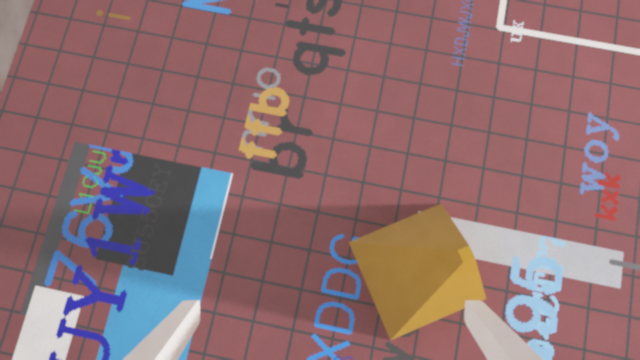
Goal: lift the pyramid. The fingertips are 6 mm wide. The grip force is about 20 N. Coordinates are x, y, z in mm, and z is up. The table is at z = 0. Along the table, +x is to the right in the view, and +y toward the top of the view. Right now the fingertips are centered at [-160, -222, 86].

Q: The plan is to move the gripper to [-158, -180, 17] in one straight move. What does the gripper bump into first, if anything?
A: The pyramid

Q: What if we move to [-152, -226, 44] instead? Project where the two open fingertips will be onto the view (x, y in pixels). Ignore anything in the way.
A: [251, 320] and [458, 320]

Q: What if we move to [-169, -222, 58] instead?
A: [192, 307] and [414, 307]

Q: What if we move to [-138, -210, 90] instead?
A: [280, 262] and [550, 262]

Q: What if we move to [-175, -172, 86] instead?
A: [153, 131] and [398, 130]
